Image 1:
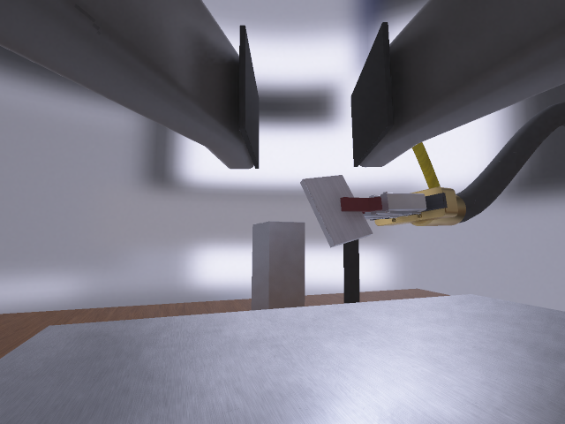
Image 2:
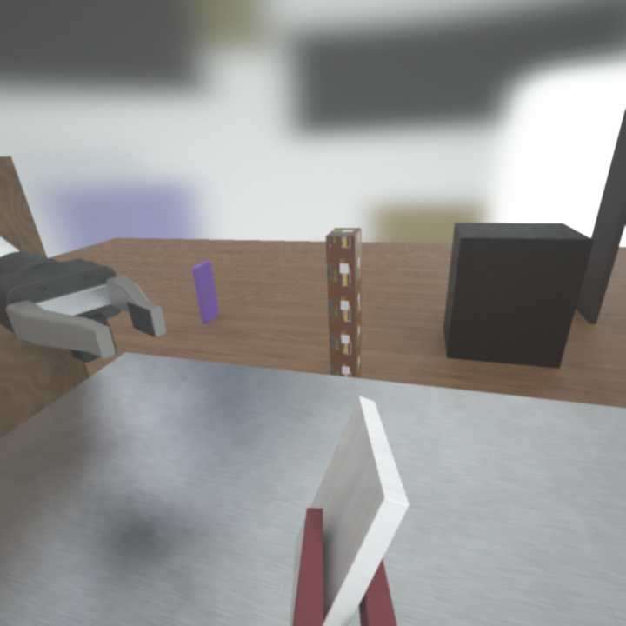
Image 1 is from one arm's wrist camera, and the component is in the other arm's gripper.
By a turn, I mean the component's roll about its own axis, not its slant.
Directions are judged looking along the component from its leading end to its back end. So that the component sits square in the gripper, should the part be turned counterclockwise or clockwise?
Clockwise
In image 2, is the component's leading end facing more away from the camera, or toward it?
Away
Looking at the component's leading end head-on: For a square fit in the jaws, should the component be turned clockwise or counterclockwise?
Clockwise
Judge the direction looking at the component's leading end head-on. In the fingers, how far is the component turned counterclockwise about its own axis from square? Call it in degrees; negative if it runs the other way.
18
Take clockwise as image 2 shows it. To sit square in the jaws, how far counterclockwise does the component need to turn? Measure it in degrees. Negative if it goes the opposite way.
18
